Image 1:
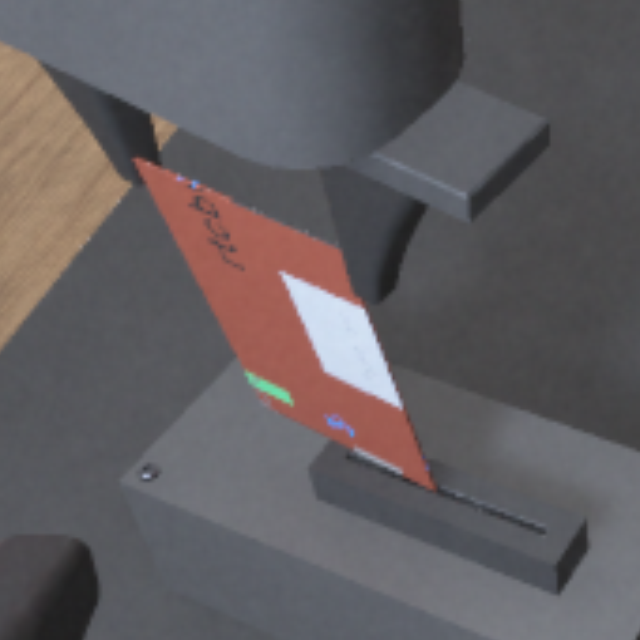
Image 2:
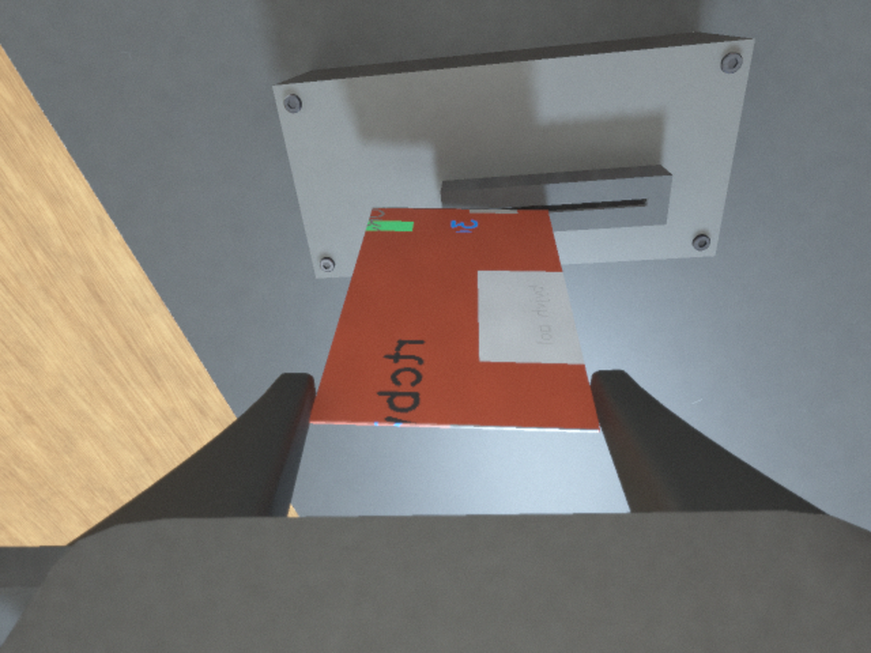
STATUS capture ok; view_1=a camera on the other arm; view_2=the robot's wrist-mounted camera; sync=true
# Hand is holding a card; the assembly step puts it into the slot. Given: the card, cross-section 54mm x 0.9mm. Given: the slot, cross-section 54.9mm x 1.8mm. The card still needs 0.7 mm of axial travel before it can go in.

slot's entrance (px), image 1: (443, 492)
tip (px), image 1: (347, 446)
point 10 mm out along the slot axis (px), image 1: (438, 464)
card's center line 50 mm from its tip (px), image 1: (288, 317)
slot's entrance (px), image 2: (553, 208)
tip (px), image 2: (459, 209)
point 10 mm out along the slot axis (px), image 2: (557, 219)
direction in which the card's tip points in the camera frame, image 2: [0.05, -0.64, 0.77]
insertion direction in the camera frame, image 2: [0.07, -0.51, 0.86]
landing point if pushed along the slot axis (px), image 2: (459, 208)
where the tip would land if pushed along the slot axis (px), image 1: (348, 448)
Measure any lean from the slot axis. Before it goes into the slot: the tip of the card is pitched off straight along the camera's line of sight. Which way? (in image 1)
Away from the lens
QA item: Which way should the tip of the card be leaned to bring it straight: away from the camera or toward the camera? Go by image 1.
The tip should be leaned 7° toward the camera.
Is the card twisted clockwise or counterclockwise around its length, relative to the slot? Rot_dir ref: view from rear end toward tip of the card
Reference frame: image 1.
clockwise
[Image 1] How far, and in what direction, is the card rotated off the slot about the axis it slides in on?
5 degrees clockwise
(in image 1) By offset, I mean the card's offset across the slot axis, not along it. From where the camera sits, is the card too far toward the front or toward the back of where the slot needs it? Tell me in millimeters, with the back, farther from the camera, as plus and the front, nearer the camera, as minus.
+20.7 mm
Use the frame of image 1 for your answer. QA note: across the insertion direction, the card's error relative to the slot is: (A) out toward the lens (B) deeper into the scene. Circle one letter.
B
